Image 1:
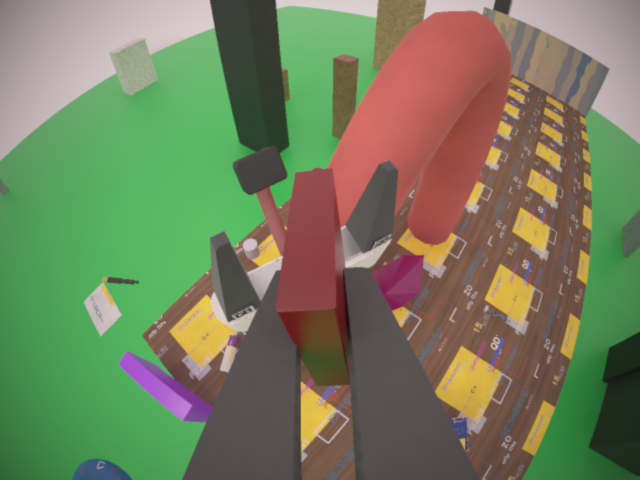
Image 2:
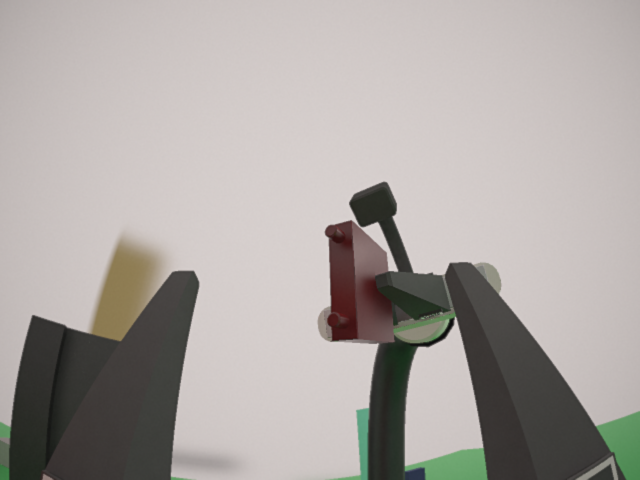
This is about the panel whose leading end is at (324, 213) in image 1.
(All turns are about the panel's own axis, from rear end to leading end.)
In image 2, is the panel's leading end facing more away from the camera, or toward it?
toward
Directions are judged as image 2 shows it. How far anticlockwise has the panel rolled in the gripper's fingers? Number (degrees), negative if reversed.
-7
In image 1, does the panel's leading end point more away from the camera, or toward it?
away
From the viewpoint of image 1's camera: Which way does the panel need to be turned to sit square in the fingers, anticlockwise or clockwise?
clockwise
